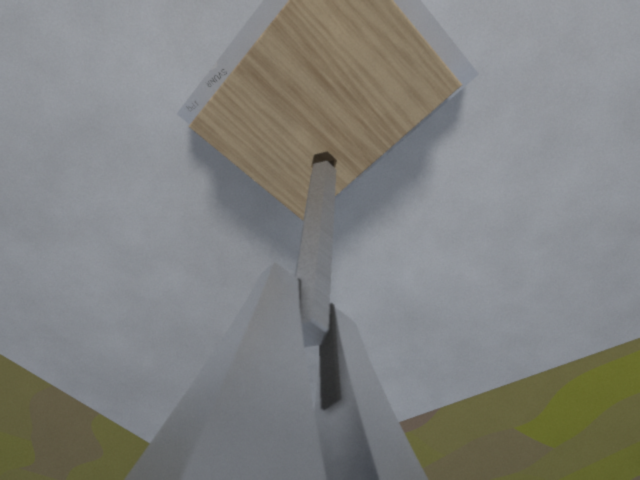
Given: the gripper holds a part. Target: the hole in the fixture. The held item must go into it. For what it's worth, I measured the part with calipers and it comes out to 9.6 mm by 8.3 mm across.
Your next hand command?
It's lined up and straight, so push it straight in.
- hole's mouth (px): (324, 163)
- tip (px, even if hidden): (323, 172)
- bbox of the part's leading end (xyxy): [312, 162, 334, 181]
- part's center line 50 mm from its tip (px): (314, 256)
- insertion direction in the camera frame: [0.05, -0.57, 0.82]
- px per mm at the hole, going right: 2.7
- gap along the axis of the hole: 7.3 mm
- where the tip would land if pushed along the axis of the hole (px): (324, 163)
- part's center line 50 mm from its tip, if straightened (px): (315, 255)
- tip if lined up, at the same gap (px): (323, 172)
